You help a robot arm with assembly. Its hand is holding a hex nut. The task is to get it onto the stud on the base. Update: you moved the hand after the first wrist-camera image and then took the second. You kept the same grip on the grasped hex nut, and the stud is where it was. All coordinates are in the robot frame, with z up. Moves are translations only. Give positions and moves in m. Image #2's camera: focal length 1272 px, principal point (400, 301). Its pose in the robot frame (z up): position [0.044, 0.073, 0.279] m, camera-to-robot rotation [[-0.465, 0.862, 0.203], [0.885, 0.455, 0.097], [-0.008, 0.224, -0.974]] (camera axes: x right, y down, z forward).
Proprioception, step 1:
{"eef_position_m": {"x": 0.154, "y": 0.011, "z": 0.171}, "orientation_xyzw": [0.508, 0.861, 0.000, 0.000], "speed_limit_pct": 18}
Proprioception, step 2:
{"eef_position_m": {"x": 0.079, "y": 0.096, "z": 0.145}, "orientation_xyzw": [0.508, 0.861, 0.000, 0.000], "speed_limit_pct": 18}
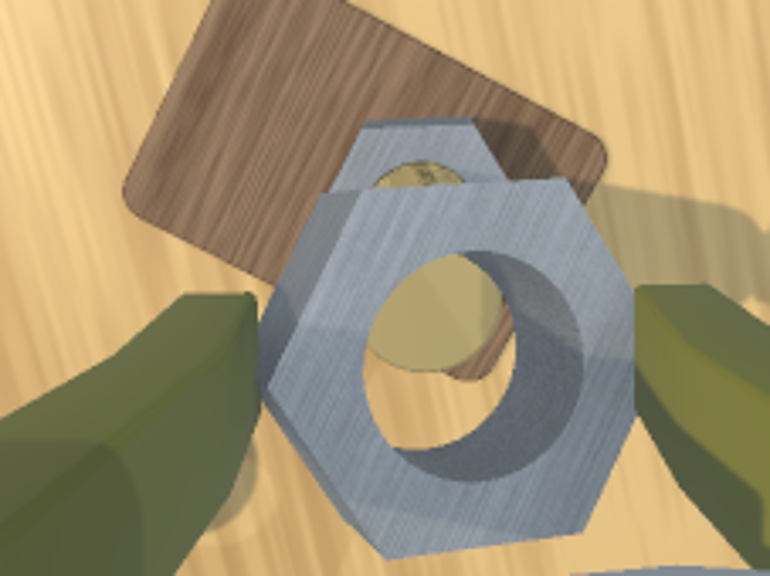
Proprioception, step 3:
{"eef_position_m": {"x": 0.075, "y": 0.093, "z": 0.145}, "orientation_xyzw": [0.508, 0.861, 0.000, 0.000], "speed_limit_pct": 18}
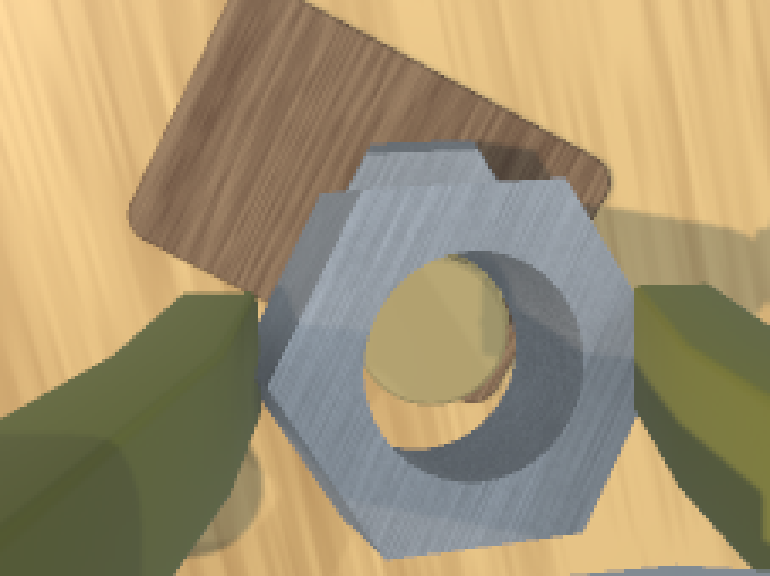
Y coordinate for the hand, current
0.093 m
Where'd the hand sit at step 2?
{"x": 0.079, "y": 0.096, "z": 0.145}
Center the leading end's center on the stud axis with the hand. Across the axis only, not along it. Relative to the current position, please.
{"x": 0.006, "y": 0.005, "z": 0.000}
